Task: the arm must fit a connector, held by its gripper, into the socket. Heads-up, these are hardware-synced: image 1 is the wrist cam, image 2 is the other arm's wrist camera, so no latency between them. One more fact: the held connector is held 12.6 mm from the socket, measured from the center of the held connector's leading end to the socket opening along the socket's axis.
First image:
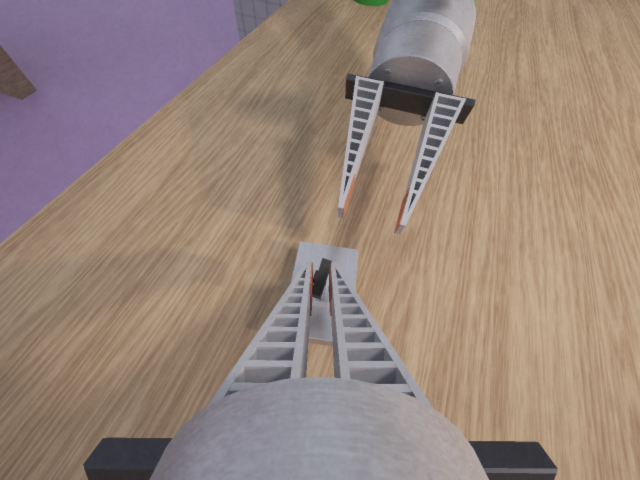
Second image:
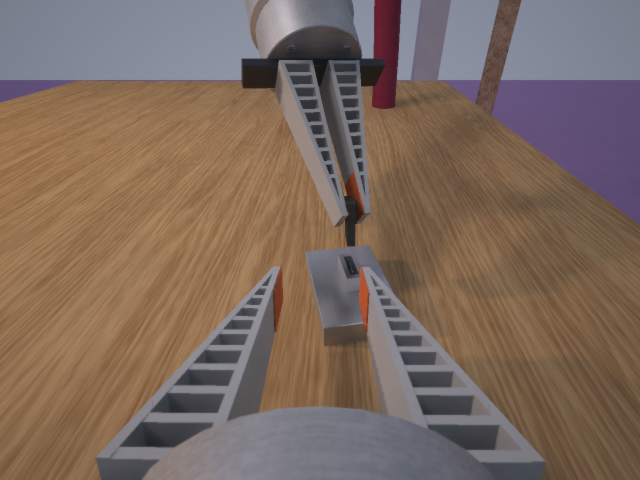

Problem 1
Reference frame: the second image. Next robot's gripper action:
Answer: Tilt the connector's tail end 3° to the right and 14° toward the viewer, pivoting on its lower end. Roll it 10° anticlockwise, as seen from its tail end. Move the connector 1 mm to the right and 6 mm toward the viewer. Then guide it straight in.
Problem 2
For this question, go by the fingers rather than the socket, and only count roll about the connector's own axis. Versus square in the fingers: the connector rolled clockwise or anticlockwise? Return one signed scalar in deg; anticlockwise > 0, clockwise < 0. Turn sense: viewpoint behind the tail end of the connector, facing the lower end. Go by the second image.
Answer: -18
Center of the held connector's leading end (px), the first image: [321, 284]
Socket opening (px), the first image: [322, 284]
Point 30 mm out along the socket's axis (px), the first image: [325, 261]
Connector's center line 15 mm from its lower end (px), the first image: [321, 279]
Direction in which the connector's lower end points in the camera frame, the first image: [0.00, 0.30, 0.95]
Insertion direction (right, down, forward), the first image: [-0.04, 0.53, 0.85]
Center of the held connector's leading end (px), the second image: [350, 241]
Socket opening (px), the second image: [351, 265]
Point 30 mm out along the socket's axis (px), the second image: [353, 219]
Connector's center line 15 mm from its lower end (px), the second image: [349, 215]
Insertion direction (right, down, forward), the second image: [0.01, 0.83, 0.56]
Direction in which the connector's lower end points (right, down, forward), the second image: [0.04, 0.94, 0.33]
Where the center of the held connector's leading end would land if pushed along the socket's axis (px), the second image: [349, 259]
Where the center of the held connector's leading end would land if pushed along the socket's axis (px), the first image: [320, 292]
